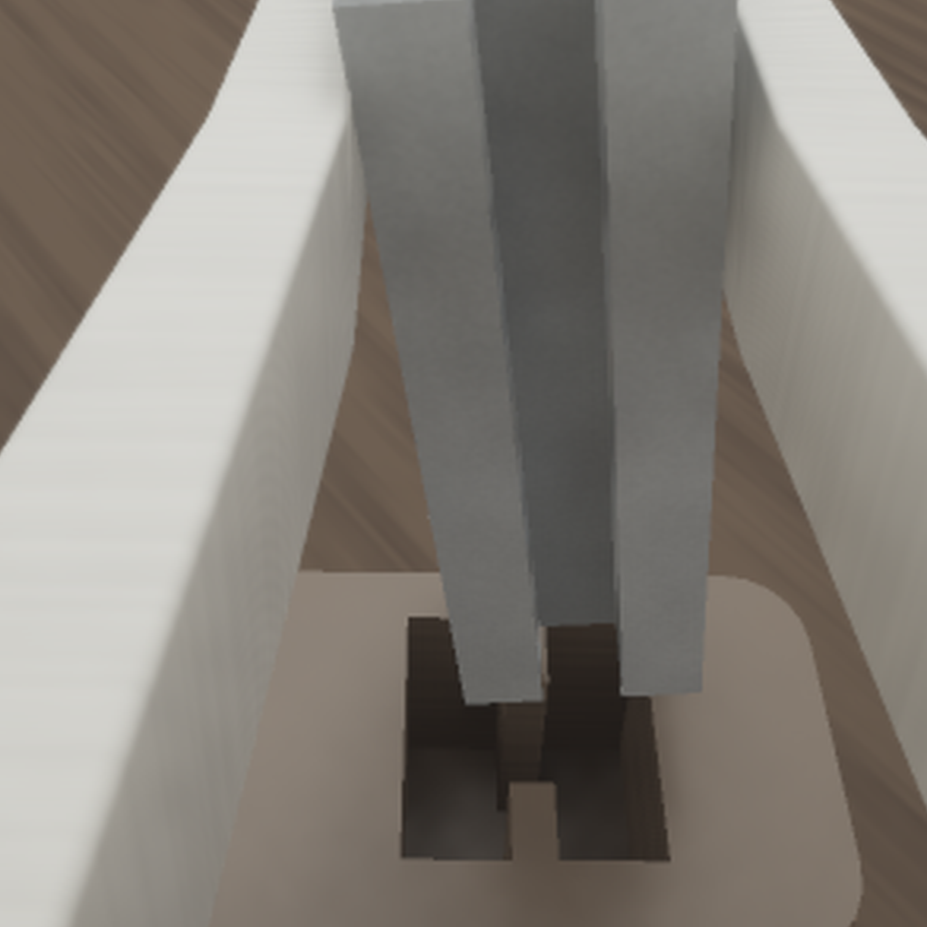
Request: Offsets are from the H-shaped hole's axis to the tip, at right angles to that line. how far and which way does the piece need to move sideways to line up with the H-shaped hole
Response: 3.5 mm left

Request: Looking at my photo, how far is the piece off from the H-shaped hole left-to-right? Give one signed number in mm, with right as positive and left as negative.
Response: +3.5 mm

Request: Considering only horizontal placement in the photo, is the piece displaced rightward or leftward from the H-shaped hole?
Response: It's displaced rightward.

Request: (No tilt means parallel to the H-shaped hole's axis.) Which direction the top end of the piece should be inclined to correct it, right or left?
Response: It should be inclined to the right.

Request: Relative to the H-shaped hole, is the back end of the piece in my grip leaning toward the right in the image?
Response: No

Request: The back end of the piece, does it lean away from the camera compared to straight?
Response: No

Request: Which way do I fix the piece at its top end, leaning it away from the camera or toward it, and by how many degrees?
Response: Away from the camera, 6°

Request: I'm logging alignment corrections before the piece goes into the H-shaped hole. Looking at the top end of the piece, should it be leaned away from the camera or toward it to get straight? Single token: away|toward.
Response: away

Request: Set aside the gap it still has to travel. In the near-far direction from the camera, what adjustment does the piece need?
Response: Move it nearer the camera.
